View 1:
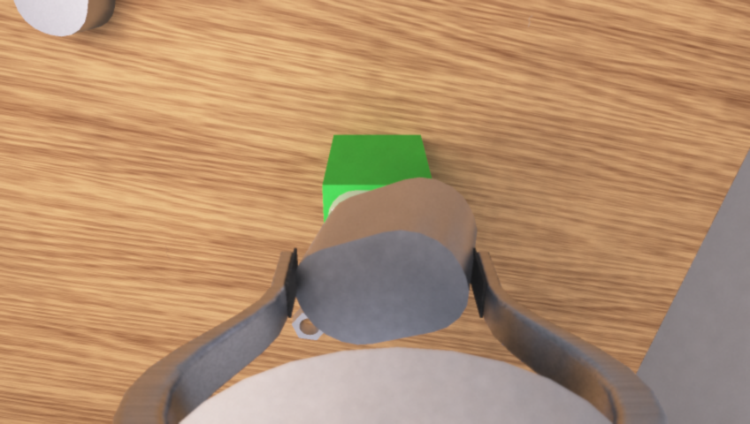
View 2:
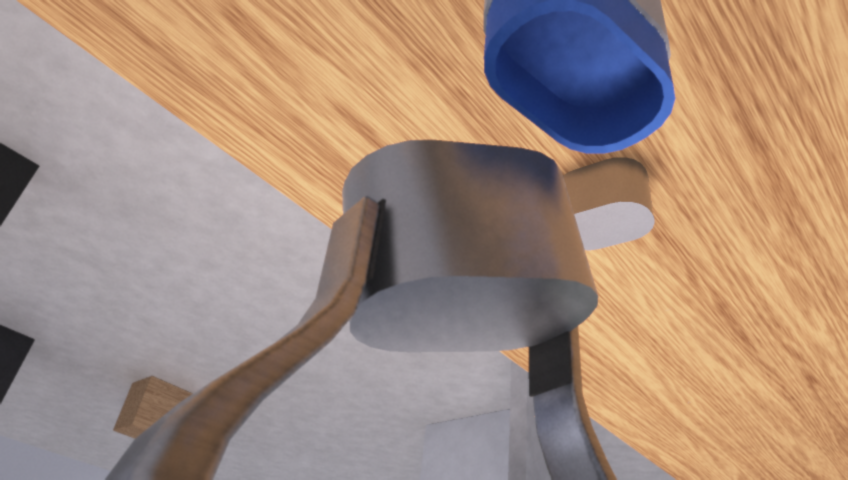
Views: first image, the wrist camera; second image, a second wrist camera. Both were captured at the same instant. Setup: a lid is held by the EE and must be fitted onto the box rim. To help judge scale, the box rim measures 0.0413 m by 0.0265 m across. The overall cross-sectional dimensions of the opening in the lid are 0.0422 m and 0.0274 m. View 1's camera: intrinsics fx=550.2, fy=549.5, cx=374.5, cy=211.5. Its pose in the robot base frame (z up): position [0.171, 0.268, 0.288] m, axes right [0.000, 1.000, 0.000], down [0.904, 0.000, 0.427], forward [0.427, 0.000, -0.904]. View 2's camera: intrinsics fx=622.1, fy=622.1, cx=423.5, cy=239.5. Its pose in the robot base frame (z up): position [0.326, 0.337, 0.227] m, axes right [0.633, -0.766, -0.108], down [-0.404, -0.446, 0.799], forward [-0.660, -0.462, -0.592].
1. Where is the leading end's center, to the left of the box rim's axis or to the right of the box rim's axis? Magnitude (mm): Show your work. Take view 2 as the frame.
Leading end at [453, 192], box rim at [579, 85]
Gap along the axis ≈ 14.3 mm
Pushed straight on, it lands at [458, 144]
Its miss has a component of 119.0 px to the left
Scale that way ≈ 4.77 px/mm
Offset = 119.0 / 4.77 = 24.9 mm
Answer: left, 24.9 mm
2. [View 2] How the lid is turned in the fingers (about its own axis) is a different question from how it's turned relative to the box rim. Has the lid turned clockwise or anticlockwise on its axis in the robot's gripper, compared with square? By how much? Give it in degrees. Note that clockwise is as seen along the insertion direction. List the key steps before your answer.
Across its leading end, its midline runs from [343, 184] to [552, 198]
Square in the fingers, that would run from [362, 154] to [526, 223]
So it's rolled about 25° anticlockwise
Answer: anticlockwise, 25°
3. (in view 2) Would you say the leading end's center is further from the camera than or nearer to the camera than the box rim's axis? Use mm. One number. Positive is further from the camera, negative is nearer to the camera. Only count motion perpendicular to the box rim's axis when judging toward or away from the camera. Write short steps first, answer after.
View 2: leading end at [453, 192], box rim at [579, 85]
View 1: leading end at [399, 232], box rim at [378, 288]
Let g be the gap along the axis, d the offset away from view 2's camera, and s the offset to the right in view 2
s ≈ -24.9 mm
In view 2 it looks 18.8 mm out along the axis: 0.64 g + 0.76 d + 0.12 s = 18.8
In view 1 it looks -16.6 mm out along the axis: 0.55 g - 0.6 d + 0.58 s = -16.6
Solving: g = 14.3 mm, d = 16.7 mm
Answer: 16.7
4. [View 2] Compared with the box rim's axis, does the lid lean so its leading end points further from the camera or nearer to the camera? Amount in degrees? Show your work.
If it were straight, the lid would be seen about 49° from end-on
It's seen about 55° from end-on
Its rear end leans 55 - 49 = 6° further from the camera, so its leading end points nearer to the camera
Answer: nearer, 6°
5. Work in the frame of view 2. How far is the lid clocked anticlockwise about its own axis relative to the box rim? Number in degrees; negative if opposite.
24
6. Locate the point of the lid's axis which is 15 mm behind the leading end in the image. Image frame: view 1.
[388, 260]
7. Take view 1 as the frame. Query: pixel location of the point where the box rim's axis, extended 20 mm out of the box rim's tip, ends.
[378, 323]
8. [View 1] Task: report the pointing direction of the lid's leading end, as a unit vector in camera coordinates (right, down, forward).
[0.22, -0.48, 0.85]
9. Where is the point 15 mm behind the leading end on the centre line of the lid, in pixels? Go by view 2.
[463, 253]
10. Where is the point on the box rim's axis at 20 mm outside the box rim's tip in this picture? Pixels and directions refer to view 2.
[584, 158]
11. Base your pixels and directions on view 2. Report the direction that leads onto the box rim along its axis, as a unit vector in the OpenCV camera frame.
[0.11, -0.80, 0.59]
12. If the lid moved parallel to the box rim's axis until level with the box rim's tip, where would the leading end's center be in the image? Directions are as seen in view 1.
[397, 212]
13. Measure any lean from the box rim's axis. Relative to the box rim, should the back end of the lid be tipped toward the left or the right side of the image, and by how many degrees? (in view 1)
Toward the right side, 13 degrees
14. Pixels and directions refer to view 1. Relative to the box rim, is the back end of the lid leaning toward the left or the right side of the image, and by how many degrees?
Toward the left side, 13 degrees
